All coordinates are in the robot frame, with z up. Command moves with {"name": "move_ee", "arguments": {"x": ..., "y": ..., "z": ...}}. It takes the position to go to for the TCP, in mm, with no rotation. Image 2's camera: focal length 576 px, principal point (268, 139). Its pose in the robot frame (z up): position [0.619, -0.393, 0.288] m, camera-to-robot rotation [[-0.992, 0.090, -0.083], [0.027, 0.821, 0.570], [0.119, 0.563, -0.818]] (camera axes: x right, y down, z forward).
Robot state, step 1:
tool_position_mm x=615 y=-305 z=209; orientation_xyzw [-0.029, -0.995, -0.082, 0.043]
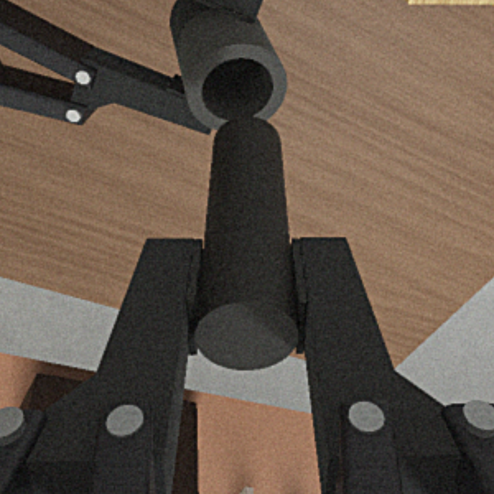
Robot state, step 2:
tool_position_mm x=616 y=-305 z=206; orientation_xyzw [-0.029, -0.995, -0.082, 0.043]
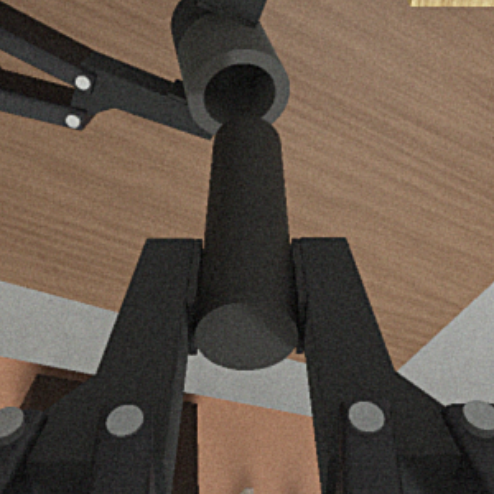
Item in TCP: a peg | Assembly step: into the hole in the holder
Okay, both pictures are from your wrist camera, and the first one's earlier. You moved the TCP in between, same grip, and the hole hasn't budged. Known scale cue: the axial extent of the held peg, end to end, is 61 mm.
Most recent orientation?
[-0.029, -0.995, -0.082, 0.043]
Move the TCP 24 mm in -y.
{"name": "move_ee", "arguments": {"x": 616, "y": -329, "z": 206}}
